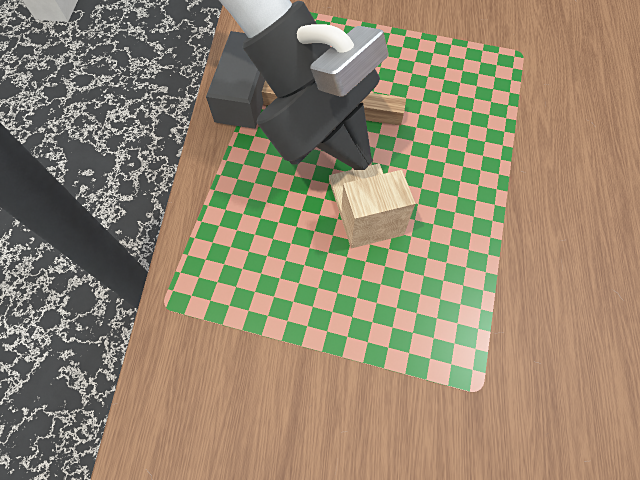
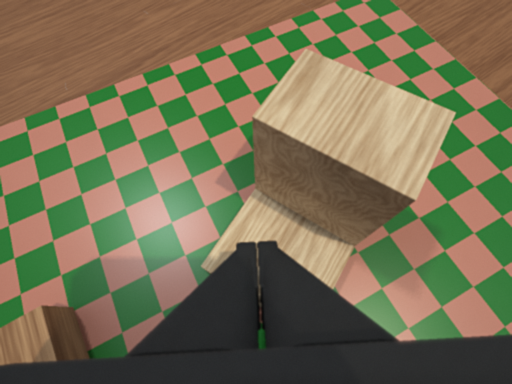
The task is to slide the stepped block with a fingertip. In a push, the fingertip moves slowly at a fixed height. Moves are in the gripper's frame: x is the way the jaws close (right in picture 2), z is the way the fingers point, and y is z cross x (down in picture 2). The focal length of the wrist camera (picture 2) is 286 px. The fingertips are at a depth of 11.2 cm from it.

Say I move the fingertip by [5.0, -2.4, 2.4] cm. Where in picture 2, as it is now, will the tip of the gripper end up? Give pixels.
[367, 176]

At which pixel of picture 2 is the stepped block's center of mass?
[322, 179]

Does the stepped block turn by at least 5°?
Yes.

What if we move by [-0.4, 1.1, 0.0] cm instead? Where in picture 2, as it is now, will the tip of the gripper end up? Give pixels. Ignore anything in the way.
[249, 285]

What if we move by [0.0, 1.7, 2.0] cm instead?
[258, 267]

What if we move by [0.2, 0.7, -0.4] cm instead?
[264, 280]

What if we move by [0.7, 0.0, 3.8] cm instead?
[268, 217]

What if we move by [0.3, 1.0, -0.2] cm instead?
[265, 284]

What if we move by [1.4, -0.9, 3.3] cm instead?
[283, 204]

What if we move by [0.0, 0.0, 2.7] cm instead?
[255, 228]
